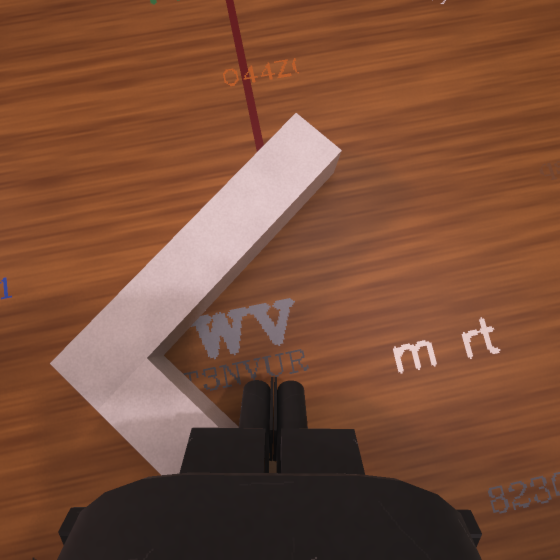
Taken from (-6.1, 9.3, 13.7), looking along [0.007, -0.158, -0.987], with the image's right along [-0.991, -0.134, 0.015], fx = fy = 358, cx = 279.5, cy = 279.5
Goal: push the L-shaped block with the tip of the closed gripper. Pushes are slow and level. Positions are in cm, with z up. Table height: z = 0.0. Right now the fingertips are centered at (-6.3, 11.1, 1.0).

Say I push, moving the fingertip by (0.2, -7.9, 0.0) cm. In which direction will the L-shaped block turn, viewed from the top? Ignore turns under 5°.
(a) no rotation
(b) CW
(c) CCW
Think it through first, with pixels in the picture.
The push goes from (273, 391) to (297, 176).
In the picture, it goes mostly up.
The center of mass is at (205, 319).
The push's line passes right of the center of mass.
Pushing up, right of the center of mass, turns it counterclockwise.
Answer: c

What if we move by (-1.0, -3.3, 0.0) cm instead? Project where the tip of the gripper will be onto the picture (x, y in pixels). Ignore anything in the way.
(315, 300)

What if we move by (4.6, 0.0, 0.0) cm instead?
(139, 373)

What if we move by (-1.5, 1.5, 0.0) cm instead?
(312, 442)
